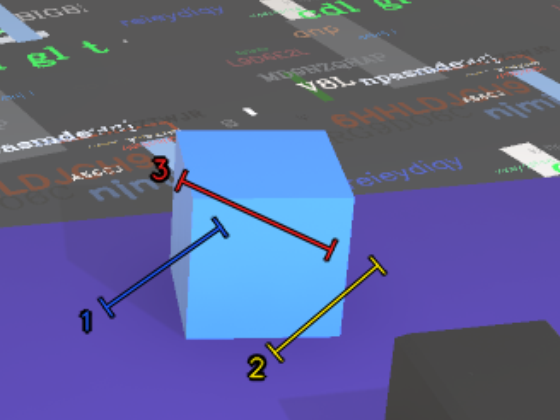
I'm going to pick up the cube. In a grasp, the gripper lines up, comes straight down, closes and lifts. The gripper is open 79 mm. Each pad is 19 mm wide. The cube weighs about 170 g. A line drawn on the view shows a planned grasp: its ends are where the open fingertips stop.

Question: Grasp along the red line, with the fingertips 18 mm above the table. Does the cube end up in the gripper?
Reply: No
